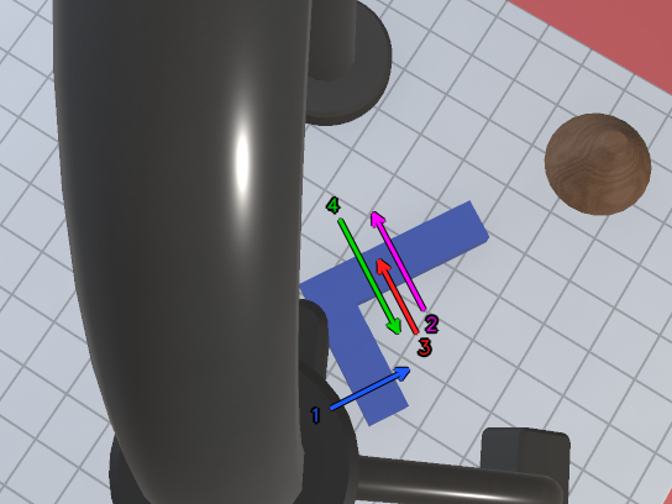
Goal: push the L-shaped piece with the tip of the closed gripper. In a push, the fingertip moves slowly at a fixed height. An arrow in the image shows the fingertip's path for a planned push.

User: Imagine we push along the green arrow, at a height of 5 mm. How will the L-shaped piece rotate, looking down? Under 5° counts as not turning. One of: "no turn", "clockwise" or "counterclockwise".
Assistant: no turn
